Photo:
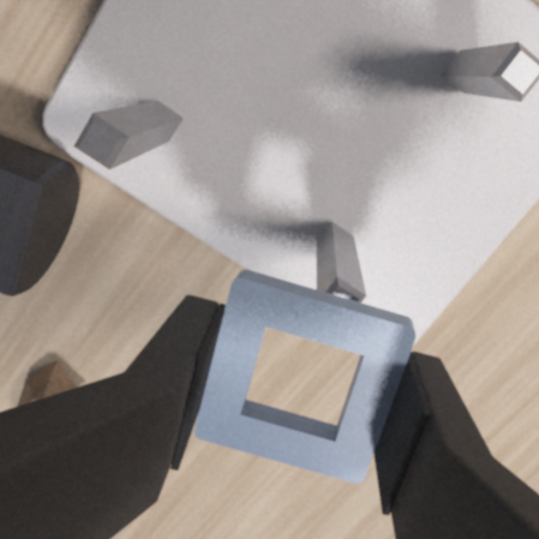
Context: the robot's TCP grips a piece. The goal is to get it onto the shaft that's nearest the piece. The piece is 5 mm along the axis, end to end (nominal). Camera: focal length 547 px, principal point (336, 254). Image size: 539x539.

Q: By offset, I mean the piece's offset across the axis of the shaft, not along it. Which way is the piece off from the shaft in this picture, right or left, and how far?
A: Left, 7.5 mm
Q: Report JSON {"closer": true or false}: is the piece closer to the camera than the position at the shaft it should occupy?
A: {"closer": false}
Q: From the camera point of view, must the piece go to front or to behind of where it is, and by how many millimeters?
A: To front, 10.3 mm
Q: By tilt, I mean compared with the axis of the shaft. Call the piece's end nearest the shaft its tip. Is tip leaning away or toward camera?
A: away
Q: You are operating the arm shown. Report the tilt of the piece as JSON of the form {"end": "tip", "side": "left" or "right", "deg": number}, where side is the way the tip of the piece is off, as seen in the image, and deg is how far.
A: {"end": "tip", "side": "right", "deg": 4}
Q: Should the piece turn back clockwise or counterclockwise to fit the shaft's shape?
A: clockwise
